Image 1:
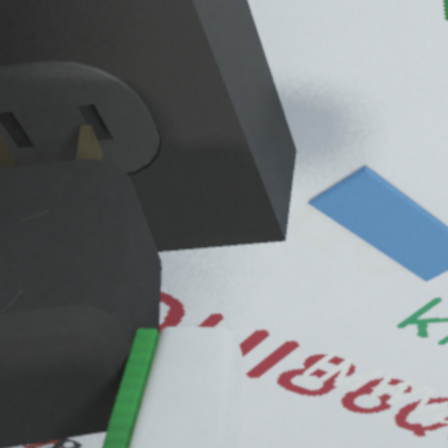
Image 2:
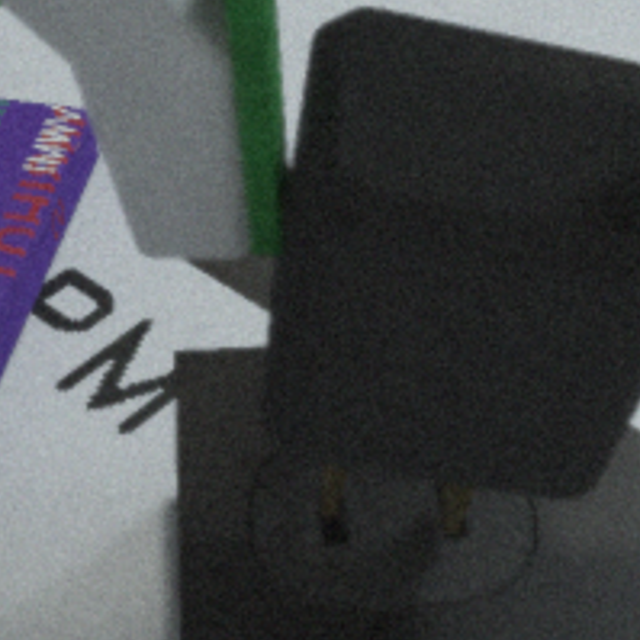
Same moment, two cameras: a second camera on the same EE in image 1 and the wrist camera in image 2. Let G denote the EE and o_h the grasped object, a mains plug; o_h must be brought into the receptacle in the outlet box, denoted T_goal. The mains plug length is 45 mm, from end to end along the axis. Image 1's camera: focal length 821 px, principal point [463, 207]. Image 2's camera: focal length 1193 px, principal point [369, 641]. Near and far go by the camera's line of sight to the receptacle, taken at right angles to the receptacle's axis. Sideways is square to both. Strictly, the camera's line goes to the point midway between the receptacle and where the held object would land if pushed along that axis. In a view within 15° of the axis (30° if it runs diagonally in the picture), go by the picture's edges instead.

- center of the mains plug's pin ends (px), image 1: [48, 143]
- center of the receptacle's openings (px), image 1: [55, 126]
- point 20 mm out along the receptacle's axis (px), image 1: [15, 225]
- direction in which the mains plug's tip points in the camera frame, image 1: [-0.21, -0.73, 0.65]
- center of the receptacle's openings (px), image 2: [392, 513]
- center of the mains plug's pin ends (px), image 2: [389, 503]
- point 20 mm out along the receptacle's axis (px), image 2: [404, 377]
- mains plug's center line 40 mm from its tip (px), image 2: [498, 171]
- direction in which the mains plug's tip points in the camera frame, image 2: [-0.20, 0.54, 0.82]
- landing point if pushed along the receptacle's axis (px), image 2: [387, 520]
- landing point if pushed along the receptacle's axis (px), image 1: [53, 130]
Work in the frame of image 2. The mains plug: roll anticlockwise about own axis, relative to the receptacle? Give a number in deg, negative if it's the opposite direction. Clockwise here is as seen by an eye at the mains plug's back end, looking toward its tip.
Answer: -7
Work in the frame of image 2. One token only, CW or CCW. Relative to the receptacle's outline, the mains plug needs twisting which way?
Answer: CCW
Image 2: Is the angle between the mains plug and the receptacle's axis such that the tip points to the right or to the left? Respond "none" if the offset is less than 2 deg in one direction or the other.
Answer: left
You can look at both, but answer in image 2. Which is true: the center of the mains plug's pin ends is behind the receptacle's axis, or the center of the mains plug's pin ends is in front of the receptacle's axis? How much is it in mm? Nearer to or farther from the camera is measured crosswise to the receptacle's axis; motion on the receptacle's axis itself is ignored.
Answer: in front, 1 mm
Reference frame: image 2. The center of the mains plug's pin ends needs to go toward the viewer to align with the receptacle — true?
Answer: no
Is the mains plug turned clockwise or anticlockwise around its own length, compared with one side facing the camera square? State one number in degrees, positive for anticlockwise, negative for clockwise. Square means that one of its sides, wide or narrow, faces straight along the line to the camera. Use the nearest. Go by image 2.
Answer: 14
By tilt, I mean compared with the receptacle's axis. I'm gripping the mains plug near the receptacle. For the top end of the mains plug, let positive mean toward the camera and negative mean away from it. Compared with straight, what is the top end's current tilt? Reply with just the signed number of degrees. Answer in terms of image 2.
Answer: -2
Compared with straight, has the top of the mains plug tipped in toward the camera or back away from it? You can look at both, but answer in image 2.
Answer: It has tipped 2 degrees back away from the camera.
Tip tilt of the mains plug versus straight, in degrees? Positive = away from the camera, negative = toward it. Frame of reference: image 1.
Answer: +6°
